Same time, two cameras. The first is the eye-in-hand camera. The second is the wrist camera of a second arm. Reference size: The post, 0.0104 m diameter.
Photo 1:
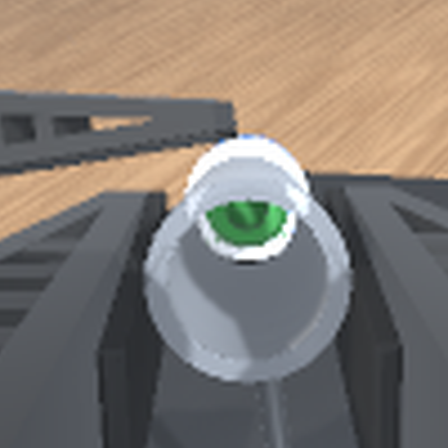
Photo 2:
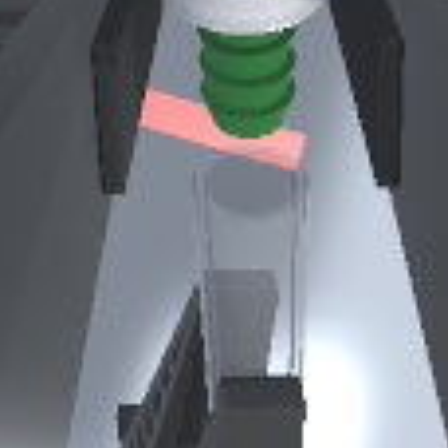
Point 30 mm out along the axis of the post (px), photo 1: (246, 232)
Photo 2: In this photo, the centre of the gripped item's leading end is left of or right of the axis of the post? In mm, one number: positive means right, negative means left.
0
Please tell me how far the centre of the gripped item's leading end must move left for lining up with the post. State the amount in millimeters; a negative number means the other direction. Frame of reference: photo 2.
0
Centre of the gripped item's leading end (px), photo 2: (250, 181)
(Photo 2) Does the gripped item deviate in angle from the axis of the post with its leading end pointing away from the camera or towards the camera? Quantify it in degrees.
Towards, 0.2 degrees
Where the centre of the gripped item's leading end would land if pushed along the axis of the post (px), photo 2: (248, 114)
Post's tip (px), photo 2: (248, 114)
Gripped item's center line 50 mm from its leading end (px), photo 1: (248, 274)
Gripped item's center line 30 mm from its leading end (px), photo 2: (254, 338)
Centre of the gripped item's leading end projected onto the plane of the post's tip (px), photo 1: (247, 209)
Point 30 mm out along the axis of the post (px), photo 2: (253, 291)
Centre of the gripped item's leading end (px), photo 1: (246, 216)
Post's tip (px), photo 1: (247, 209)
